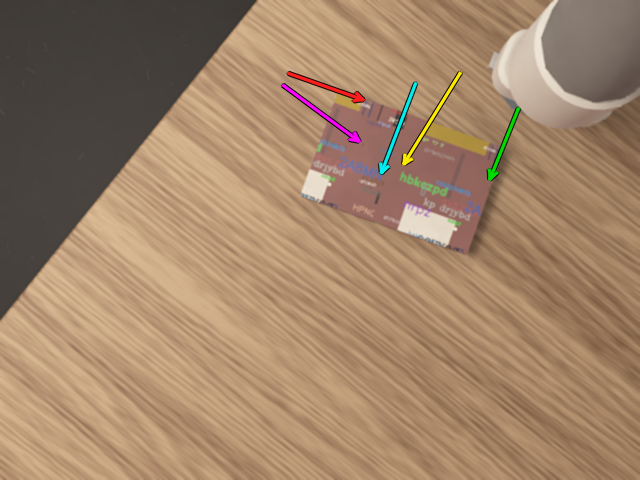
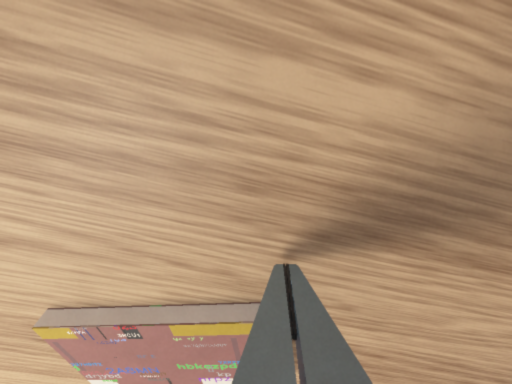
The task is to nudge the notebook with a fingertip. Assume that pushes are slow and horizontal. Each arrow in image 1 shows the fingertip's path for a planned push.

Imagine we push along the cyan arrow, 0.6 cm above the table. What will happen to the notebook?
It slides, and turns counterclockwise by about 15° (seen from above).
